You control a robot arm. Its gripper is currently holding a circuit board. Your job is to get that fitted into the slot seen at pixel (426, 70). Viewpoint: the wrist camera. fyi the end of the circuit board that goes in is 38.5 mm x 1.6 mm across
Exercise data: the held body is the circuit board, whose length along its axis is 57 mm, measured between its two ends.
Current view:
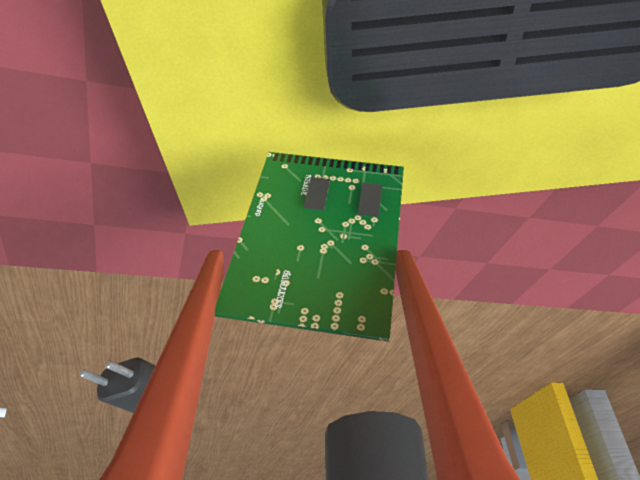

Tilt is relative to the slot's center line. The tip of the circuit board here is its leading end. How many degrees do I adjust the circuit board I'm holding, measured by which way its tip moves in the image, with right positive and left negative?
-12°
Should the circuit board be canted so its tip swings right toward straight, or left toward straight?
Left
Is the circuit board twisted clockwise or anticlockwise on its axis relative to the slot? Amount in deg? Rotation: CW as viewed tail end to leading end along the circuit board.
Clockwise, 4 deg
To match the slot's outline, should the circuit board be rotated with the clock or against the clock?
against
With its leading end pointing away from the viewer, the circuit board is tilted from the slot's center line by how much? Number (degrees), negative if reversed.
10
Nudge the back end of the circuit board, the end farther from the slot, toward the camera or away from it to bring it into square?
Away from it
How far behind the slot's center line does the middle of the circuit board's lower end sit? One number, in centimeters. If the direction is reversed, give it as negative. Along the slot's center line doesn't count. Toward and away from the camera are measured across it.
1.52
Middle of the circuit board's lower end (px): (335, 160)
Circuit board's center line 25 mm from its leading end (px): (322, 223)
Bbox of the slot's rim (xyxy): [351, 59, 501, 81]
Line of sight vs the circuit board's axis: 40 deg
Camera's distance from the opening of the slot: 15.5 cm
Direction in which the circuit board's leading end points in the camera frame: [0.17, -0.73, 0.67]
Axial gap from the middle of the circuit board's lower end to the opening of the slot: 0.92 cm
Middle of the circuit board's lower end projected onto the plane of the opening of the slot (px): (332, 137)
